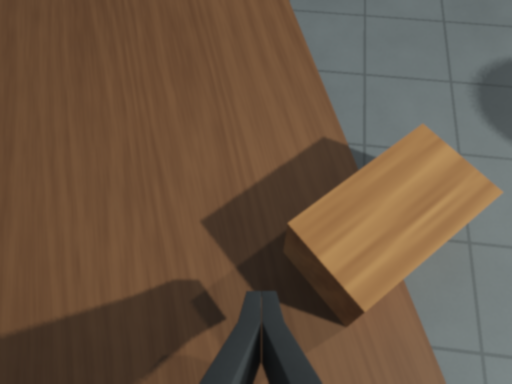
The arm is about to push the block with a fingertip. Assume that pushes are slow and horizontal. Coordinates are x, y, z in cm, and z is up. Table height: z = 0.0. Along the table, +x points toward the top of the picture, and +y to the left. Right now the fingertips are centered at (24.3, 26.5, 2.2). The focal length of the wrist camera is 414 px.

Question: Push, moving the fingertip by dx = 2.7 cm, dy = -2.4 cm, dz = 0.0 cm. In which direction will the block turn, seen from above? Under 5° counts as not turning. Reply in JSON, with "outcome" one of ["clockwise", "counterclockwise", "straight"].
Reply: {"outcome": "clockwise"}
